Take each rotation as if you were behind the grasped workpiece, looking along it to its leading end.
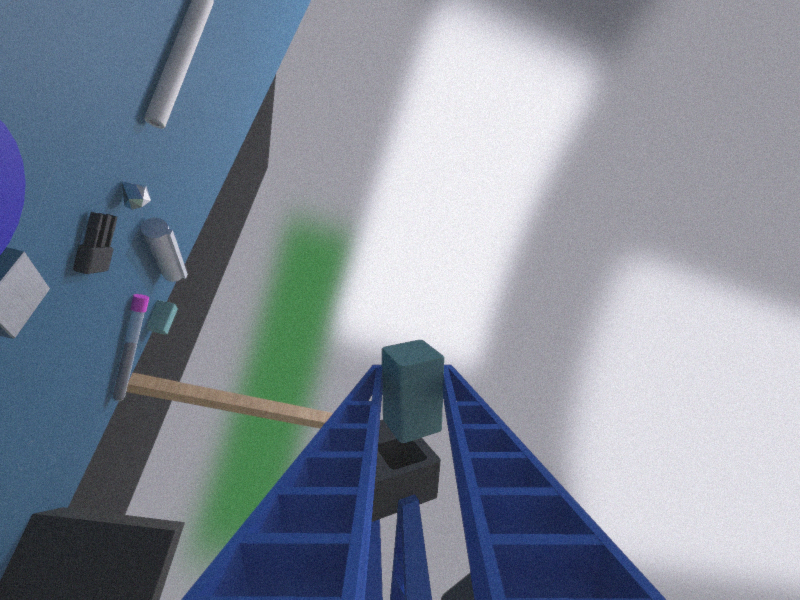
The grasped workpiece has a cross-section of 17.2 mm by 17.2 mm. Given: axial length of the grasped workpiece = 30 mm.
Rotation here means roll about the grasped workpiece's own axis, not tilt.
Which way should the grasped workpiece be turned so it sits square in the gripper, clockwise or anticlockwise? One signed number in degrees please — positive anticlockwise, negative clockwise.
-26
